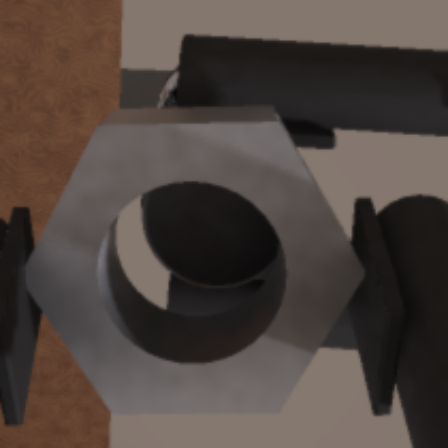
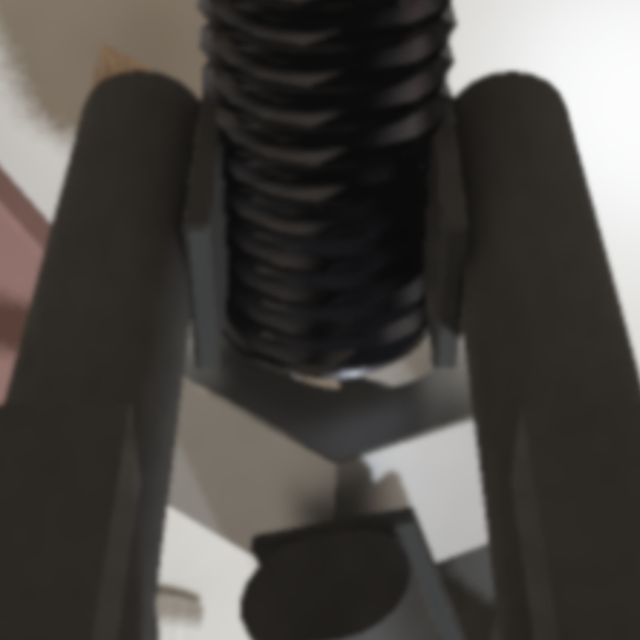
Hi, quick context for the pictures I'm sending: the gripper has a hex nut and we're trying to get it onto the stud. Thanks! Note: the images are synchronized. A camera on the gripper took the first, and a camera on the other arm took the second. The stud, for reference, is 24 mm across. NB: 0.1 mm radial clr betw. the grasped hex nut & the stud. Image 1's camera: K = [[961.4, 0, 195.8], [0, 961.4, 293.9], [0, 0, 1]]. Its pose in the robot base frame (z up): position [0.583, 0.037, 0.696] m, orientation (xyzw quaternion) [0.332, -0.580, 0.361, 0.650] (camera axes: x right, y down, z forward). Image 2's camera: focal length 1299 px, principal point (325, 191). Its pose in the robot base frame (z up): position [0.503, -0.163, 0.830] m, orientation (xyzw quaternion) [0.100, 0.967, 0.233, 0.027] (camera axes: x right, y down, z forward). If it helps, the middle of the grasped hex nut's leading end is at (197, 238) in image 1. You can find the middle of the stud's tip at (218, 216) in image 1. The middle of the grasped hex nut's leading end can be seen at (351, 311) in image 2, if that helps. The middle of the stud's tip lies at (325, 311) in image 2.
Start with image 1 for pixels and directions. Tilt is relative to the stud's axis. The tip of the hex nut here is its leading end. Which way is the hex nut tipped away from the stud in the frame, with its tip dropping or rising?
dropping
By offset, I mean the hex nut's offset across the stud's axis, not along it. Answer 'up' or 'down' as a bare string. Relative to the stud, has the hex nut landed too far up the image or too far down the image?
down
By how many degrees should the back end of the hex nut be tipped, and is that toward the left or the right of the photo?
2°, toward the right.
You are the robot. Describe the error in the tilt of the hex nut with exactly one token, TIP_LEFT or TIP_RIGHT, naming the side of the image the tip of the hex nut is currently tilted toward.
TIP_RIGHT
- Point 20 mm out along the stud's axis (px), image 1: (222, 254)
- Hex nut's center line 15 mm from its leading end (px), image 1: (193, 264)
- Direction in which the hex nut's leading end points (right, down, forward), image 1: [0.04, -0.29, 0.96]
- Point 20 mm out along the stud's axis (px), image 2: (324, 451)
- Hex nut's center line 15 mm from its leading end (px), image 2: (344, 412)
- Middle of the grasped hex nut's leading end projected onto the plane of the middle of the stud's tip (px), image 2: (352, 294)
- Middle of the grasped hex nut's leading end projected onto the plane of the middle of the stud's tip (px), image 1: (197, 234)
